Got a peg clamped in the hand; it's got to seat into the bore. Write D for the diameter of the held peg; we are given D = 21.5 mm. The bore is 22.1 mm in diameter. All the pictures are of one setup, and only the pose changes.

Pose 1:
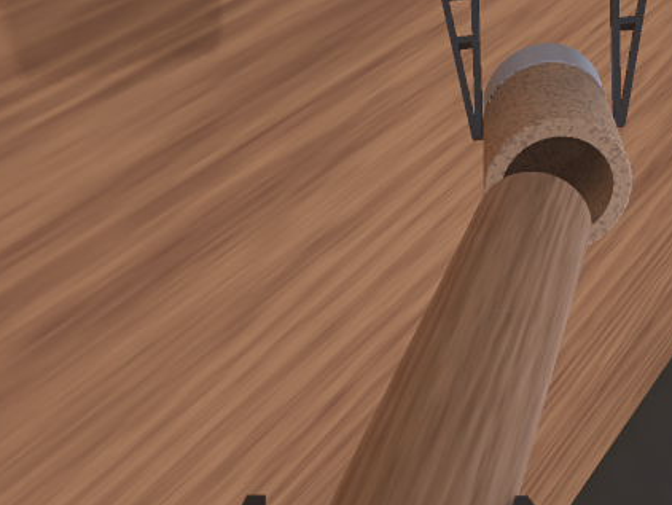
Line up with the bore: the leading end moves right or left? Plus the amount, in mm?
Right, 5 mm

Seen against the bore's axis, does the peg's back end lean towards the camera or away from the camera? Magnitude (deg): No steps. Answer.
0 degrees
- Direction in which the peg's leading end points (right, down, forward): [0.36, -0.58, 0.74]

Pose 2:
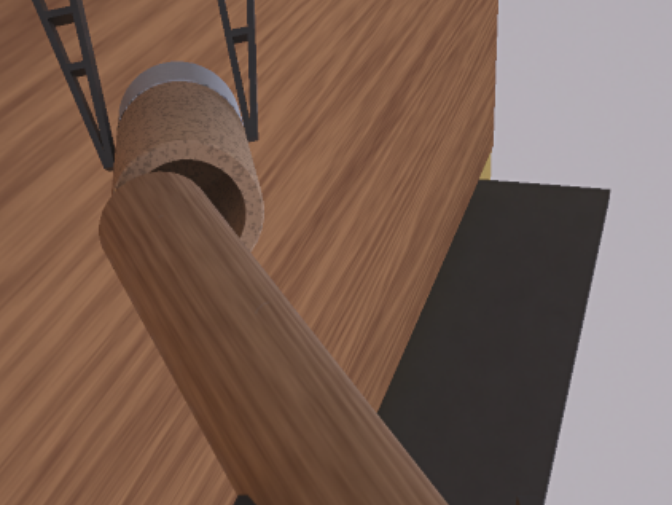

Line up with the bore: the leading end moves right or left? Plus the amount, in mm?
Right, 6 mm

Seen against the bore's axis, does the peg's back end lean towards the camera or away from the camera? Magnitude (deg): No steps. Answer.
Away, 5 degrees
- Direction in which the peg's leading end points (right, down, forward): [-0.42, -0.57, 0.70]

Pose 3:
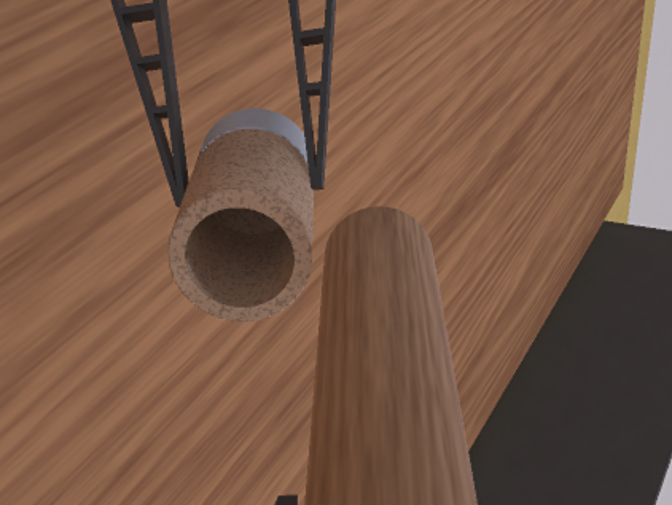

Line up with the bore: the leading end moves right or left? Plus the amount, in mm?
Left, 28 mm

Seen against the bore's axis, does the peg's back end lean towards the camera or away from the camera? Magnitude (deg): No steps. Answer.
Towards, 1 degree
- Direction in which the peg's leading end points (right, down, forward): [0.04, -0.51, 0.86]

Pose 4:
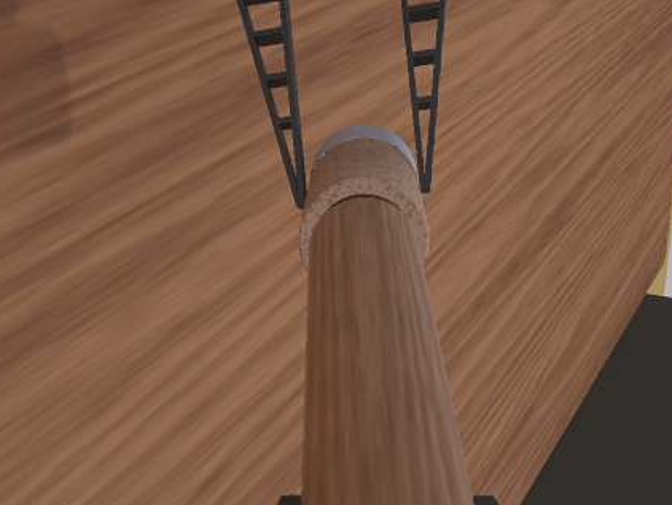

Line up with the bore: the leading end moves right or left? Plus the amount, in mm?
0 mm

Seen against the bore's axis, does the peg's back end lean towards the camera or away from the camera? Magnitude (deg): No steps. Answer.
Away, 5 degrees
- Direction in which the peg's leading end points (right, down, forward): [0.01, -0.54, 0.84]

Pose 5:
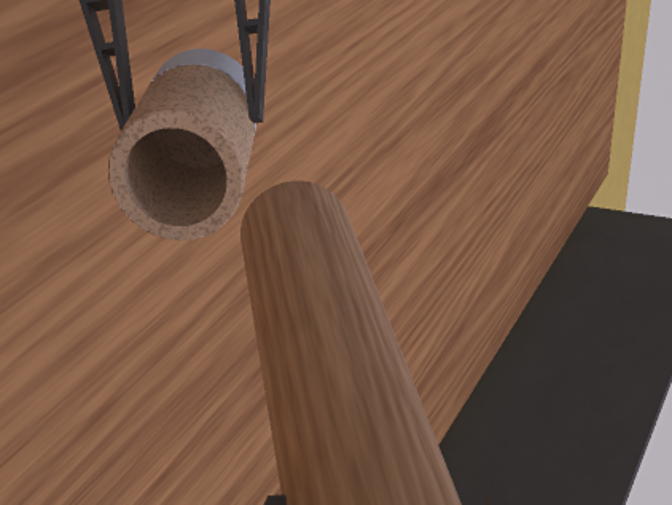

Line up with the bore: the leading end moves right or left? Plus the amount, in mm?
Left, 26 mm

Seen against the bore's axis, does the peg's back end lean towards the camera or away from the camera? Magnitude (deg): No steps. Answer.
Away, 1 degree
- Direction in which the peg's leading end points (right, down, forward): [-0.14, -0.57, 0.81]

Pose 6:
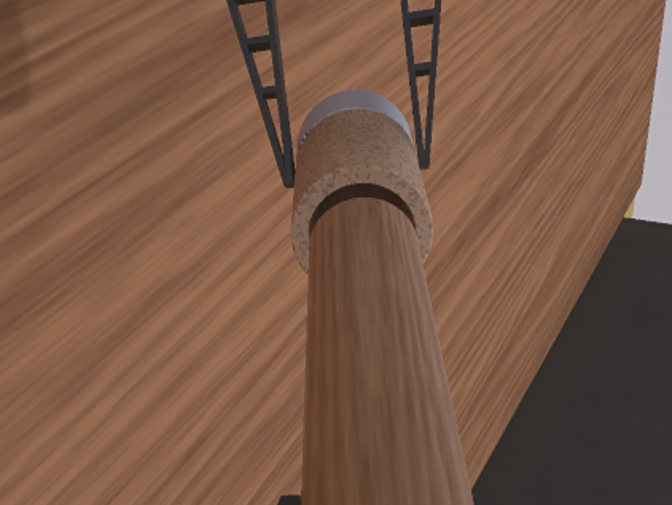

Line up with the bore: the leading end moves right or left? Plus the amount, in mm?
0 mm

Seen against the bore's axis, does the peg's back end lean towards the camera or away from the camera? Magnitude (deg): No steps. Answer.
0 degrees
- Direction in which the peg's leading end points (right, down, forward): [0.01, -0.54, 0.84]

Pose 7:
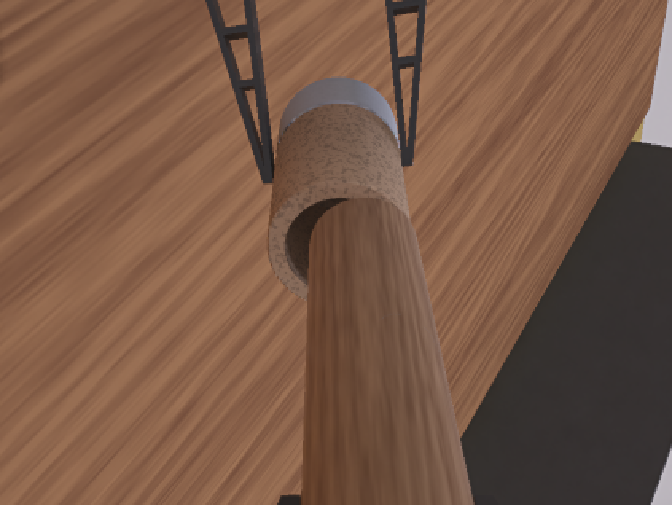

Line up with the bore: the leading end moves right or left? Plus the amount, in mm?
Left, 5 mm

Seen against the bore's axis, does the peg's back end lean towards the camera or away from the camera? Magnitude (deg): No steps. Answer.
Towards, 6 degrees
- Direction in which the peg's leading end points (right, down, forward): [0.01, -0.54, 0.84]

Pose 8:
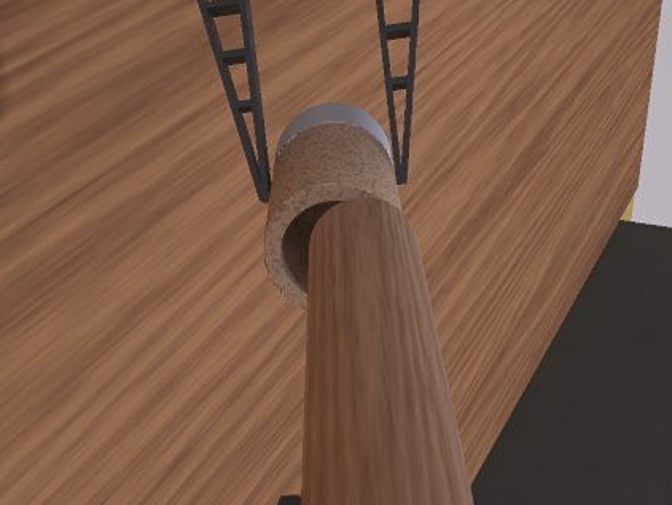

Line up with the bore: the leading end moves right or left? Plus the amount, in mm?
Left, 6 mm

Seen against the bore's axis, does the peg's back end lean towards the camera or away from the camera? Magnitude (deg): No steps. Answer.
0 degrees
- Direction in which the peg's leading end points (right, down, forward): [0.01, -0.54, 0.84]
